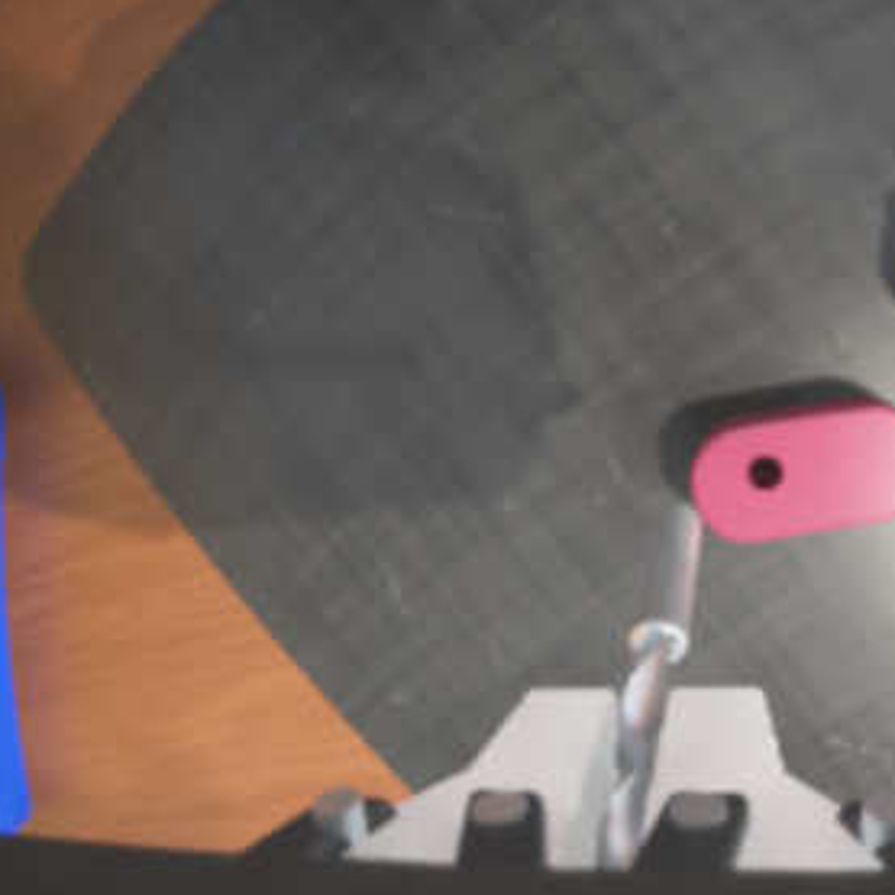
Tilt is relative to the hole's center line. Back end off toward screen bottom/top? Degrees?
Toward screen bottom, 18°
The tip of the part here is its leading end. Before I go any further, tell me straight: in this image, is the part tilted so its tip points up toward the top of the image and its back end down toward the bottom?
Yes
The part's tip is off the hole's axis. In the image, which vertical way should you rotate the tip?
Down
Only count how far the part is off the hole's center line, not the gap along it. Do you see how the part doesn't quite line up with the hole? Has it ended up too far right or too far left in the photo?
It's ended up too far left.
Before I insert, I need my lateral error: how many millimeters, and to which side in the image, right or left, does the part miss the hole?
13 mm, left
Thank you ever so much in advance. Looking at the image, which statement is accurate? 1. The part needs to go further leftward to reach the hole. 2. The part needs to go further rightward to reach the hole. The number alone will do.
2
